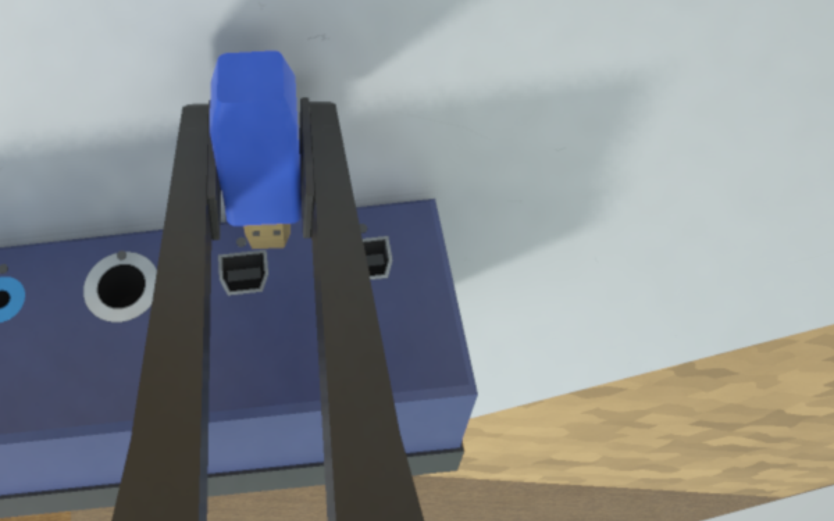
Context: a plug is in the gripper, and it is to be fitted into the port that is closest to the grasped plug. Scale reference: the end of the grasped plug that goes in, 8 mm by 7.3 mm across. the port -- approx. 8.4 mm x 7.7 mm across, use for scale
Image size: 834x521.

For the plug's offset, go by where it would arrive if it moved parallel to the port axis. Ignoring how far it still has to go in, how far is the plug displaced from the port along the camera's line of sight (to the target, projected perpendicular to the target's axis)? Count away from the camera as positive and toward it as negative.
-2 mm

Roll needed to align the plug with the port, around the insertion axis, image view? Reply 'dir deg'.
ccw 3

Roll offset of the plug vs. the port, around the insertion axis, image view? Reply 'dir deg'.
cw 3

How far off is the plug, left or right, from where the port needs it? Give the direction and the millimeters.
6 mm right

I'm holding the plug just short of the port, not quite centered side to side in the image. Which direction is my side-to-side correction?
Leftward.

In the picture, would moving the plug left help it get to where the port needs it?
Yes

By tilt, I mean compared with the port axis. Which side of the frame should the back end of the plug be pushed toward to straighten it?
Left

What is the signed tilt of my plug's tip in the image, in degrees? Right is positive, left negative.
-2°

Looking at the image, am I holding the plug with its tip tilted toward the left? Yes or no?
Yes
